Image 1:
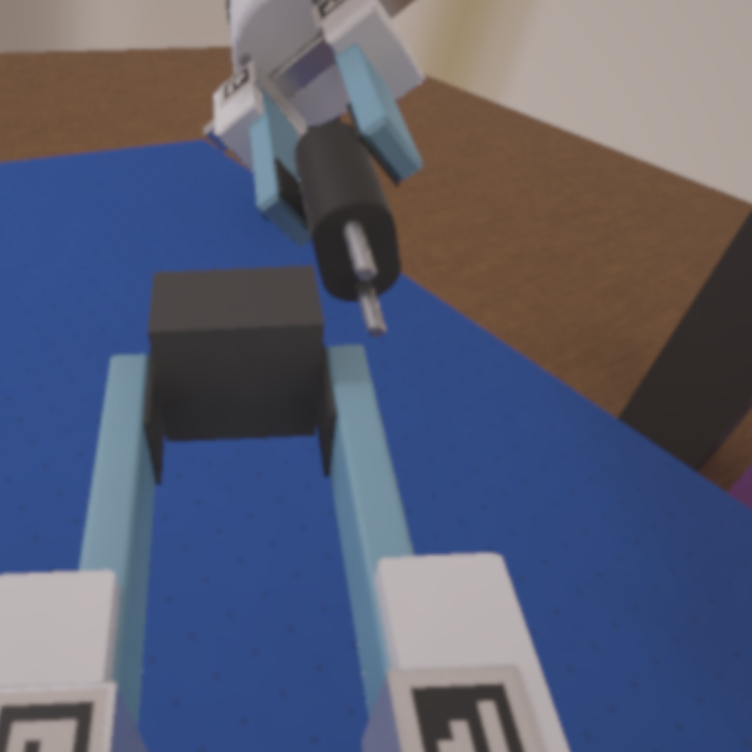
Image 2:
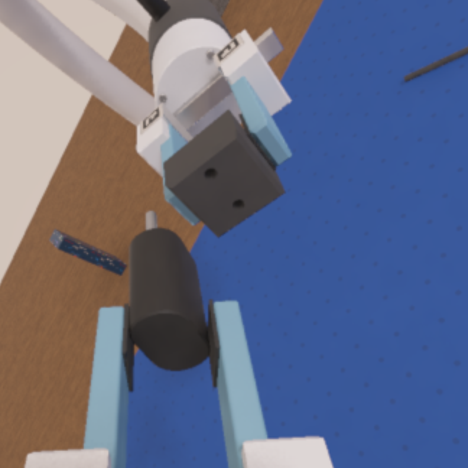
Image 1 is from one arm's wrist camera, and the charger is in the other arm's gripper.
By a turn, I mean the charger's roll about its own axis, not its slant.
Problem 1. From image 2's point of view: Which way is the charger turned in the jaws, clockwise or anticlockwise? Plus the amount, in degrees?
anticlockwise, 25°
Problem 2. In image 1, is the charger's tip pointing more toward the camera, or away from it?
toward
